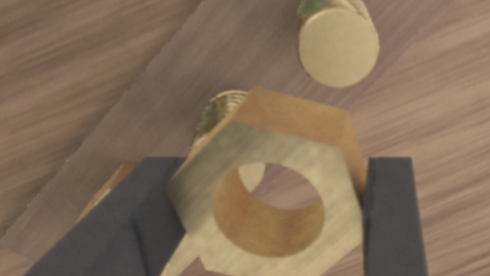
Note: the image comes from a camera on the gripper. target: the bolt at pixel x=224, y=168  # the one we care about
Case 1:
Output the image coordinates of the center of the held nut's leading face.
[286, 168]
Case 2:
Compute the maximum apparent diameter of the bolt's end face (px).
75 px
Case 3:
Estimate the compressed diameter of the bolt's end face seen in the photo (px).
62 px
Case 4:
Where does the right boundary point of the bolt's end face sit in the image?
[261, 173]
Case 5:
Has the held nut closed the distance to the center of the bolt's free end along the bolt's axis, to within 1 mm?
No
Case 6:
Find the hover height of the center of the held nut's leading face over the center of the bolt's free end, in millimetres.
29.0 mm
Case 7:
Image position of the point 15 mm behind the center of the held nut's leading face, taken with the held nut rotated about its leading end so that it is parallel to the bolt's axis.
[284, 200]
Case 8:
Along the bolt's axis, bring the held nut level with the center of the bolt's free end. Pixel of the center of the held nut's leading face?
[290, 120]
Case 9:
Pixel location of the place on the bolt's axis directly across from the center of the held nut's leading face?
[209, 223]
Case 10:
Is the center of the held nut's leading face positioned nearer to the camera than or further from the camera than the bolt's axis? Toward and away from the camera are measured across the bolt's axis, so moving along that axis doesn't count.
Nearer
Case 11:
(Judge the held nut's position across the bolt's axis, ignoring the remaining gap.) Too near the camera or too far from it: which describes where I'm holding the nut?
Too near the camera.
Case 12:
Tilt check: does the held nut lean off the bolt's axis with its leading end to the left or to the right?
Right
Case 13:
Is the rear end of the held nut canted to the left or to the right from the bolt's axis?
Left
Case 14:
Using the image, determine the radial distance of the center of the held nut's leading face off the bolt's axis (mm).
25.4 mm
